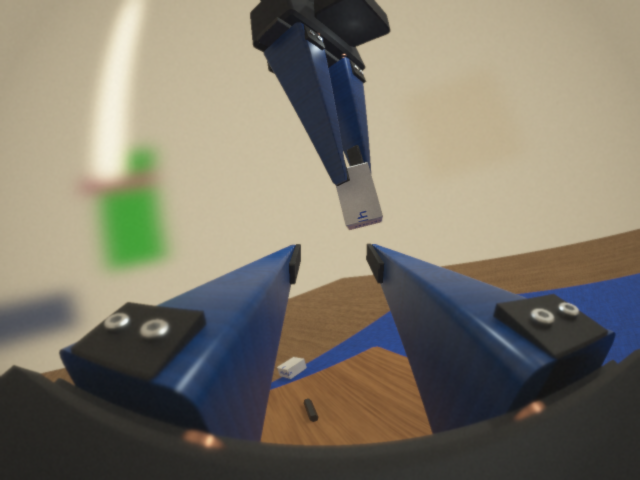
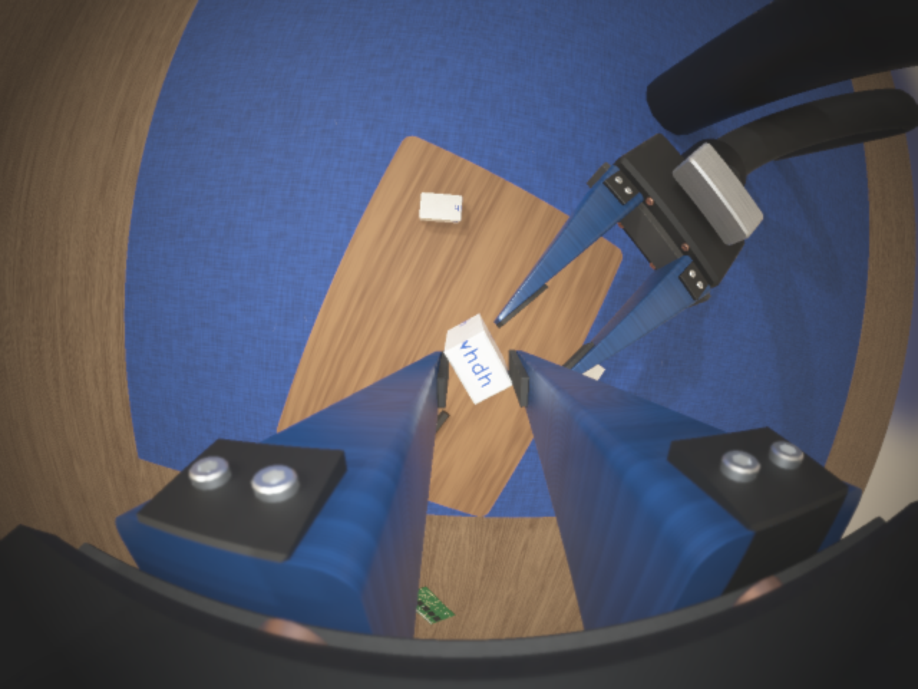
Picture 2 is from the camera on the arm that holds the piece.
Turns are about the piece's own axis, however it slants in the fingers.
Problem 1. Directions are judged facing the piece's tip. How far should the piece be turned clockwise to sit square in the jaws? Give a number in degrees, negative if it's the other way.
-29
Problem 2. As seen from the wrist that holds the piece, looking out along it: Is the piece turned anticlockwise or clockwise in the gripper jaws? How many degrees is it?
29° anticlockwise
